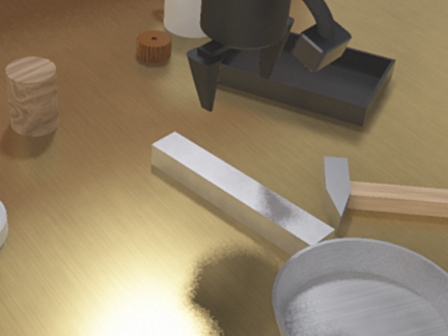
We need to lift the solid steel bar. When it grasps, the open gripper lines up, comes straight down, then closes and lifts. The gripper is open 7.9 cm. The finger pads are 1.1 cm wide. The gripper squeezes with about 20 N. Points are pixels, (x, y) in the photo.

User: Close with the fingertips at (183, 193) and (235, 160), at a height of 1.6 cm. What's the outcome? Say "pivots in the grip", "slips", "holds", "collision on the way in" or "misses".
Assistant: pivots in the grip
